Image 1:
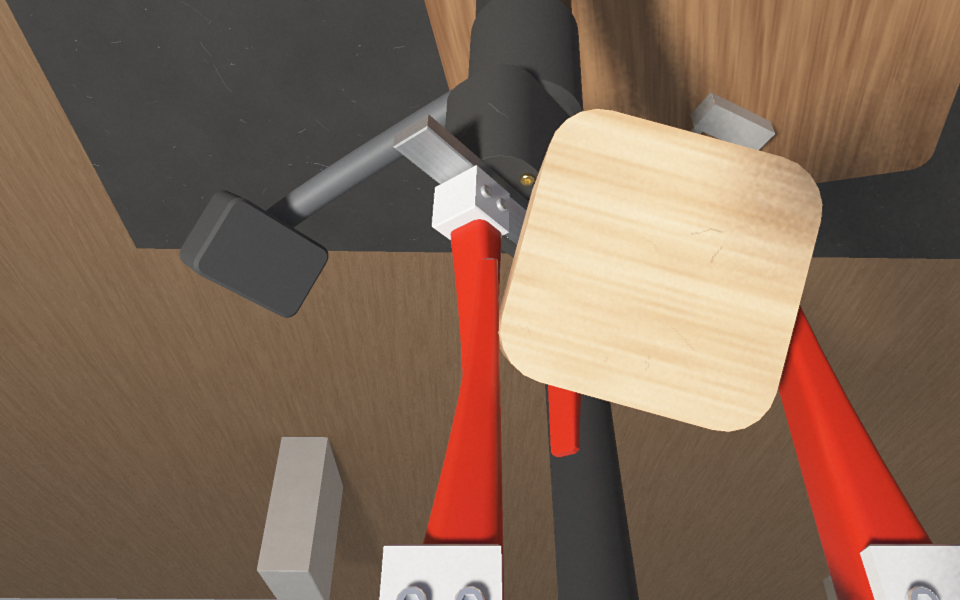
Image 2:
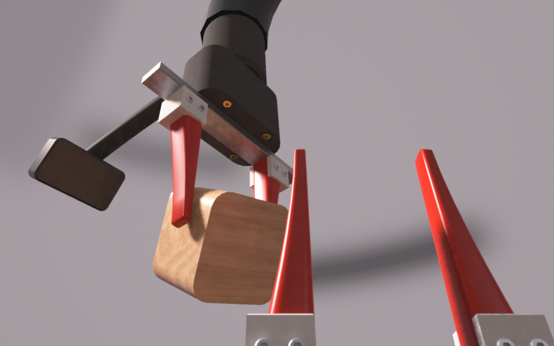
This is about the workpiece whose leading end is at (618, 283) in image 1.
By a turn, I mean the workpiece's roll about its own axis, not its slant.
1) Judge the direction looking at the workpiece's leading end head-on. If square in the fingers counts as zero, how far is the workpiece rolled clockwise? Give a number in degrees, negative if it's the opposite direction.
-15.4

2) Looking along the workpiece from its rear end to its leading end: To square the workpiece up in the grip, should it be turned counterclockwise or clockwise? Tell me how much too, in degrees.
15.4 deg counterclockwise

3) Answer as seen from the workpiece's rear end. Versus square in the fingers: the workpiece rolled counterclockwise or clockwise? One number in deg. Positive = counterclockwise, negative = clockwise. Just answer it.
-15.4

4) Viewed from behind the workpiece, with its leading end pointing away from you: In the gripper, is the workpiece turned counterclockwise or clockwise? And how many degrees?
15.4 deg clockwise
